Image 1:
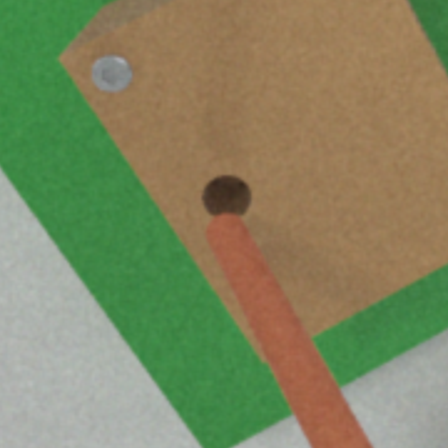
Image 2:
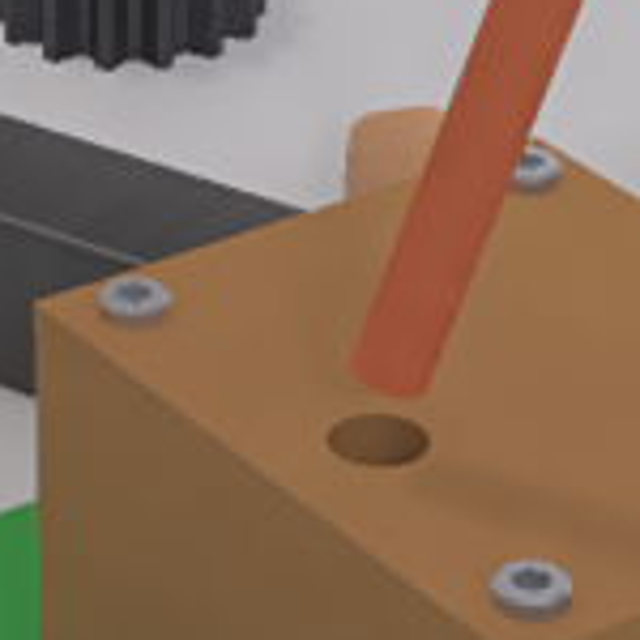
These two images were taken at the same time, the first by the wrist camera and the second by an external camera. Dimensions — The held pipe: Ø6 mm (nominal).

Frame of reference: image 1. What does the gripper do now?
Swing the held pipe's rear end 16° to the left and 2° nearer to the camera, pivoting on its leading end. Move the held pipe 0.6 mm to the left and 2.8 mm nearer to the camera. Then guide it straight in.
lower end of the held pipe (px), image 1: (225, 231)
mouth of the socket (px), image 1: (227, 197)
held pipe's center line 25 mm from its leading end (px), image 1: (266, 308)
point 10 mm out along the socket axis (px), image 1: (223, 219)
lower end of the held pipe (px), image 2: (388, 373)
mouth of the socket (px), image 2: (378, 440)
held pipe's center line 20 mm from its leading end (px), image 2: (479, 144)
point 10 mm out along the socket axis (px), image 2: (382, 321)
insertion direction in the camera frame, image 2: [0.02, 0.86, 0.51]
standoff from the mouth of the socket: 7.4 mm
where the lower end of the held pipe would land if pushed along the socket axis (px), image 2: (385, 460)
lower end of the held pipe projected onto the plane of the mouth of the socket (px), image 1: (228, 214)
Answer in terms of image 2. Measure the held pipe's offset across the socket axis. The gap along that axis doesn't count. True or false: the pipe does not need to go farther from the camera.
False
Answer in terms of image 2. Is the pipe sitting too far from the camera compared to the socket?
No
